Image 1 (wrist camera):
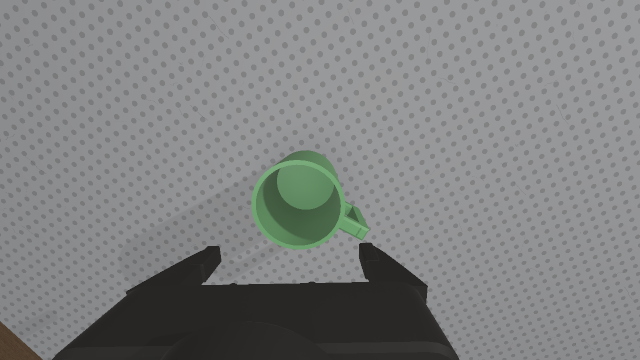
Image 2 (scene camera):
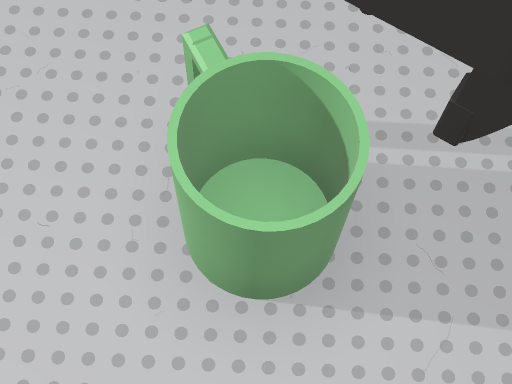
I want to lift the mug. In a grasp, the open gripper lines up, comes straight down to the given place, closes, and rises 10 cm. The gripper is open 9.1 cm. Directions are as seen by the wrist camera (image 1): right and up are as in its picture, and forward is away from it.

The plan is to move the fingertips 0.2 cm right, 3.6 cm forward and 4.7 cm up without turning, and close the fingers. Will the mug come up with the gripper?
Yes.
